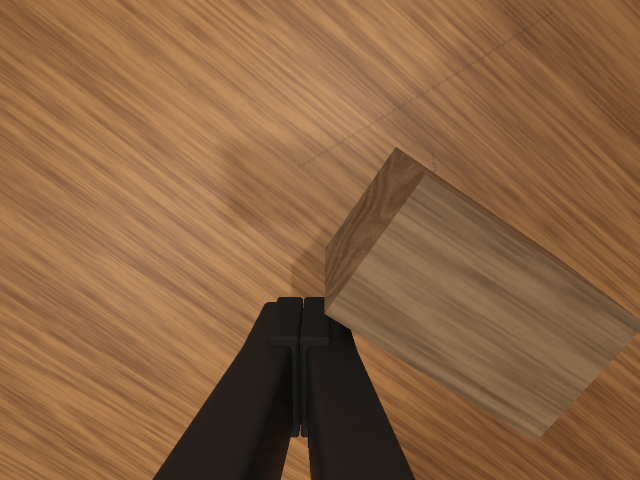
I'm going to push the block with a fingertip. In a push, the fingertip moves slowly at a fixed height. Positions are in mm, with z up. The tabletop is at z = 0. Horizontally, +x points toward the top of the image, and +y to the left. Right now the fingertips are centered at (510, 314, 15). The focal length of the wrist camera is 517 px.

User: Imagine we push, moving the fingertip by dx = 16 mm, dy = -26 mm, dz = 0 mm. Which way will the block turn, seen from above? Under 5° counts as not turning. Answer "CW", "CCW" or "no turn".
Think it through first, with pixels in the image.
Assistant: The push goes from (303, 341) to (420, 277).
In the image, it goes mostly right.
The center of mass is at (458, 279). Projected to the push's height, it's at (454, 272).
The push's line passes above the center of mass.
Pushing right, above the center of mass, turns it clockwise.
Answer: CW
